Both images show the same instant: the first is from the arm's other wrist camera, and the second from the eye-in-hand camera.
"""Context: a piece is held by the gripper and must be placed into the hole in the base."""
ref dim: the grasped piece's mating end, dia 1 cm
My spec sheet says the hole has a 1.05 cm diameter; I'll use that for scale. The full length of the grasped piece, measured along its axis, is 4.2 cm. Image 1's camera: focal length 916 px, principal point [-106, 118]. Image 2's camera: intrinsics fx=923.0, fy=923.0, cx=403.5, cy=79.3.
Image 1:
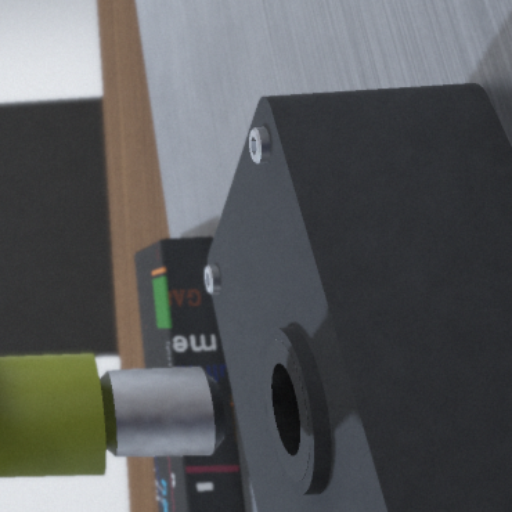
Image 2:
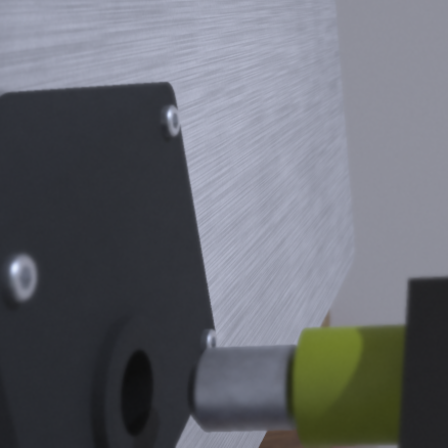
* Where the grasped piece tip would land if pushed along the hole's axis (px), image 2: [137, 391]
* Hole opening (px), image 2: [137, 392]
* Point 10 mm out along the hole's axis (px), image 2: [214, 390]
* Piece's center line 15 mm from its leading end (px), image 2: [314, 386]
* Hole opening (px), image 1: [285, 408]
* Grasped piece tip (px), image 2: [197, 389]
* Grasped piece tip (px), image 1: [217, 409]

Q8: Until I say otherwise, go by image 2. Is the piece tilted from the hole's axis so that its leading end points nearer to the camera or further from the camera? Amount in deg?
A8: 0.0 degrees
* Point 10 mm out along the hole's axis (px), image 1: [198, 411]
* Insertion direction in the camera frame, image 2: [-0.99, 0.06, 0.10]
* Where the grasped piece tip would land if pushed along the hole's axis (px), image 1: [285, 407]
